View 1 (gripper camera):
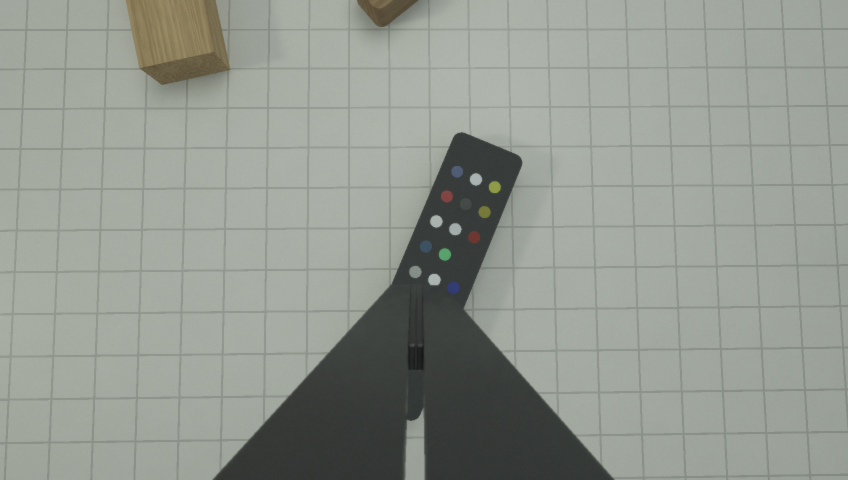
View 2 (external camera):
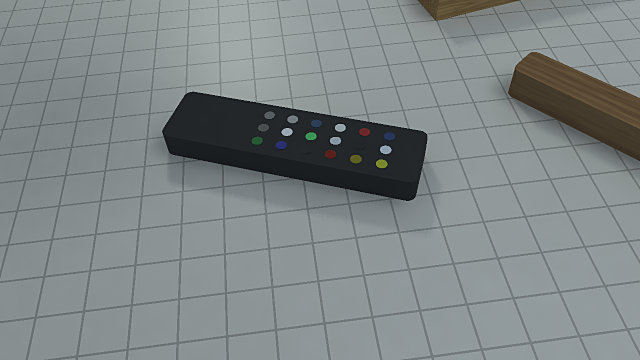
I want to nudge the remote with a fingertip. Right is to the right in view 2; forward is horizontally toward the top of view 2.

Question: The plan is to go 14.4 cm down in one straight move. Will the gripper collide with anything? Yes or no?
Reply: Yes
